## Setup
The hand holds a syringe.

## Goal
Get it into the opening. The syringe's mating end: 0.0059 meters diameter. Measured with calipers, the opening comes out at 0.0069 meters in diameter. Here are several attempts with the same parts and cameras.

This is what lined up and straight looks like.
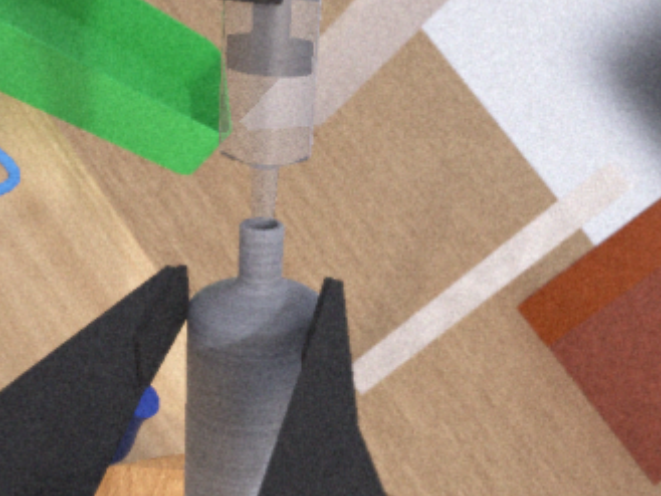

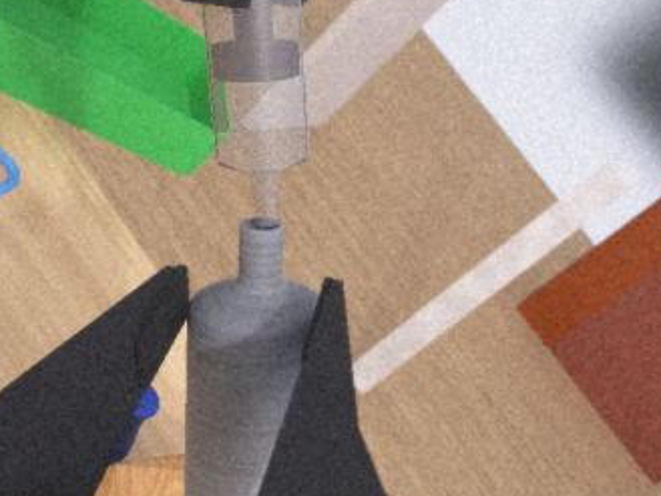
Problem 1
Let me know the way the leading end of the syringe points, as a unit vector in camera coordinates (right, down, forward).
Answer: [0.00, 0.95, 0.32]
